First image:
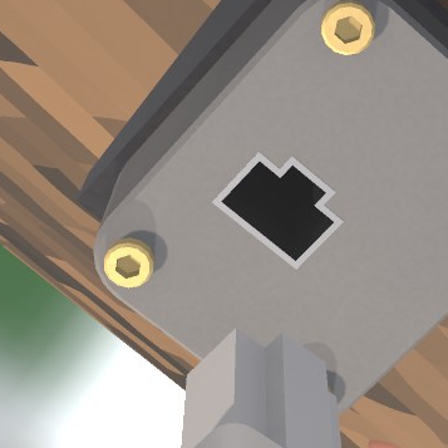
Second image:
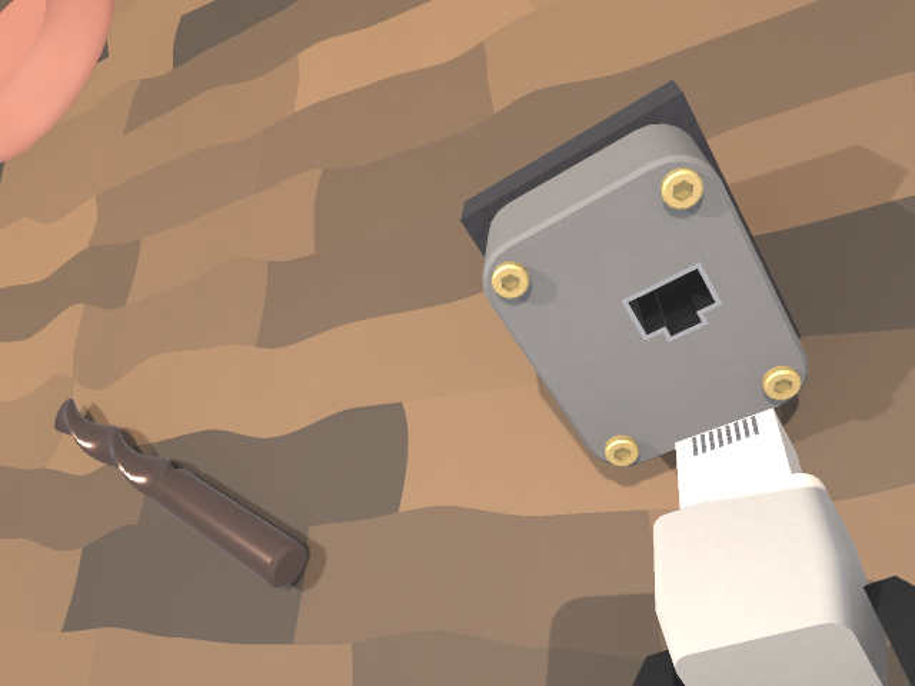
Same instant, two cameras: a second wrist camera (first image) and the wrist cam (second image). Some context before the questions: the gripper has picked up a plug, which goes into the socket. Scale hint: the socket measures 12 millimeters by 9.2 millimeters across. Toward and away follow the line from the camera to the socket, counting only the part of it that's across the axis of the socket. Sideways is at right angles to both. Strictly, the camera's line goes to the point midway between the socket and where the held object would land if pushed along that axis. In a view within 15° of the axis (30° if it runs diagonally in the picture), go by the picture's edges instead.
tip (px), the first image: [262, 384]
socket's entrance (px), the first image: [277, 211]
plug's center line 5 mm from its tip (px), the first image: [262, 422]
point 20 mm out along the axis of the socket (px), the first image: [276, 289]
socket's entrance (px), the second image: [671, 302]
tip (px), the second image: [734, 445]
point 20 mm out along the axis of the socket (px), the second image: [694, 366]
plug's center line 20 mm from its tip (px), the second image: [757, 572]
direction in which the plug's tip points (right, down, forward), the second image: [0.20, -0.48, 0.85]
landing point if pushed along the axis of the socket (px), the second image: [678, 297]
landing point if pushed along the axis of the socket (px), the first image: [268, 206]
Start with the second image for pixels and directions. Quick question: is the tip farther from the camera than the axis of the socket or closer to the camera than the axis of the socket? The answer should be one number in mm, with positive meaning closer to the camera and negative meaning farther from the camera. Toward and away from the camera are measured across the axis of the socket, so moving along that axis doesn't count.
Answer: 0.4
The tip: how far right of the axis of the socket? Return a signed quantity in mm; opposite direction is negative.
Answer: 1.3
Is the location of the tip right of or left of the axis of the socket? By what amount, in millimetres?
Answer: 1.3 mm right
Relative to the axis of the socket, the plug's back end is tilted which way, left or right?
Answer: left
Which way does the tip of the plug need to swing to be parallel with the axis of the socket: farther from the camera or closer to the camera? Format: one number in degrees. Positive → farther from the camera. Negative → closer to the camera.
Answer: -3
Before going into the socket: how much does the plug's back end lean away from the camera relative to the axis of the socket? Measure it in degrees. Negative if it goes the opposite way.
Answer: -3
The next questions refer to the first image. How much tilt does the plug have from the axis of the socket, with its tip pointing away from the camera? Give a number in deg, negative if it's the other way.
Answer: -7
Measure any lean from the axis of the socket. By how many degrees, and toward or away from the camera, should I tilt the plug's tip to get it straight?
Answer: 7 degrees, away from the camera.
